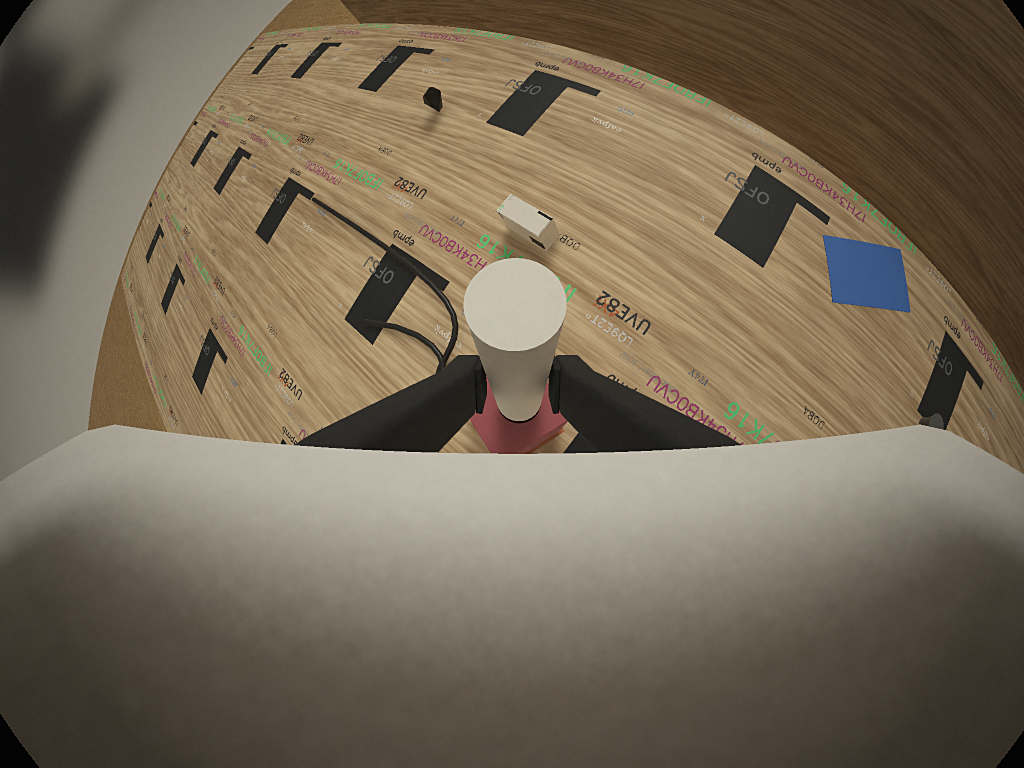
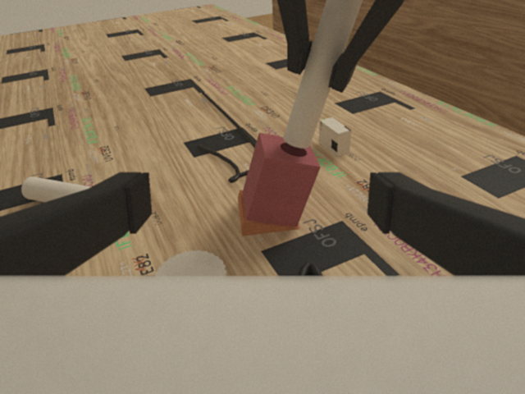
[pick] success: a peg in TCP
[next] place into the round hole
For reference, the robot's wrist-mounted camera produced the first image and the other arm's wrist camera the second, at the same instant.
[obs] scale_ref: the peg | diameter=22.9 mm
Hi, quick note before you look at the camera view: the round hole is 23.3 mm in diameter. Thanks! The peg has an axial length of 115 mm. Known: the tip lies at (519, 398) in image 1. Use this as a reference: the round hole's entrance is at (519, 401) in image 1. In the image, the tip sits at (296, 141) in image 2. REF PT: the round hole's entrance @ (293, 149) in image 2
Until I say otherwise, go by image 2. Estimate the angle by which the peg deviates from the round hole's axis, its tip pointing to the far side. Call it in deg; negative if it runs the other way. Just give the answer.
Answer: 0
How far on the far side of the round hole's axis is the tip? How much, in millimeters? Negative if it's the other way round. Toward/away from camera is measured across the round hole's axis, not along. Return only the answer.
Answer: 0.0
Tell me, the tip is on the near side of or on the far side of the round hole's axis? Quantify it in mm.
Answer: 0.0 mm
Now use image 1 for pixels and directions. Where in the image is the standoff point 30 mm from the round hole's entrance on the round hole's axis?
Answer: (518, 389)
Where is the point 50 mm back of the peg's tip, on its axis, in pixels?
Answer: (518, 374)
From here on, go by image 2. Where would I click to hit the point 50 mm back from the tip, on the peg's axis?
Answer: (316, 82)
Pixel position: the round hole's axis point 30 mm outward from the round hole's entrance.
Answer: (305, 116)
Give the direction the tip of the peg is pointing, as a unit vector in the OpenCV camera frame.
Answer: [-0.25, 0.81, 0.54]
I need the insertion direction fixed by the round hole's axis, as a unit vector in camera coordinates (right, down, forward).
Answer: [-0.25, 0.81, 0.54]
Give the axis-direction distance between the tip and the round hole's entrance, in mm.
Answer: 7.8 mm
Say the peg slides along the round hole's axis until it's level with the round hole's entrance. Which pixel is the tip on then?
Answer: (293, 149)
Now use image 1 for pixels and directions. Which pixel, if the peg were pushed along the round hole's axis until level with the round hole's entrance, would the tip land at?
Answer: (519, 401)
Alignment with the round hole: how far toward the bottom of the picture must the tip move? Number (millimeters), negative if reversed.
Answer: 0.0
